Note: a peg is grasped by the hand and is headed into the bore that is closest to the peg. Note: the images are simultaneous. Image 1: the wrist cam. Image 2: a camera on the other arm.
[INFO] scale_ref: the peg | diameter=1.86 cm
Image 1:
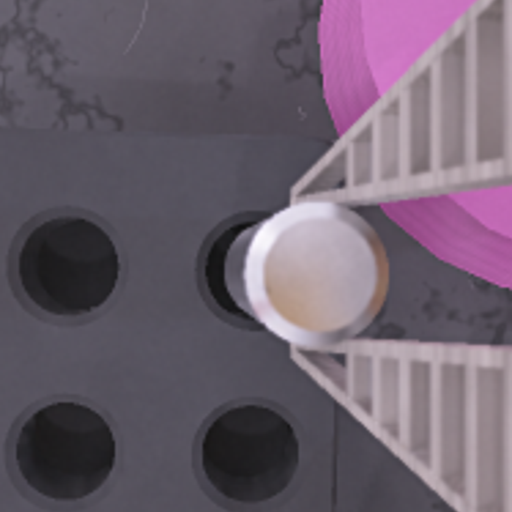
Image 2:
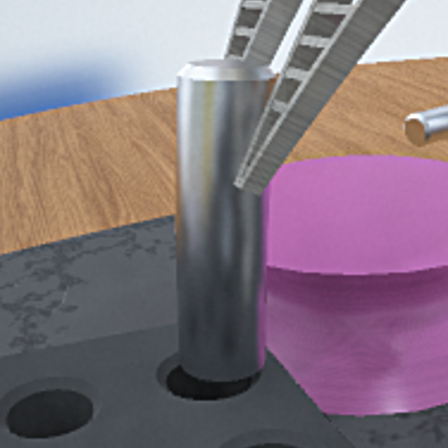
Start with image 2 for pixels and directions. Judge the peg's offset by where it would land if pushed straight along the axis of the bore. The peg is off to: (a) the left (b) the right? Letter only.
b
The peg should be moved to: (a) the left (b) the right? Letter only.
a
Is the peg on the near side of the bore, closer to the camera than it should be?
No
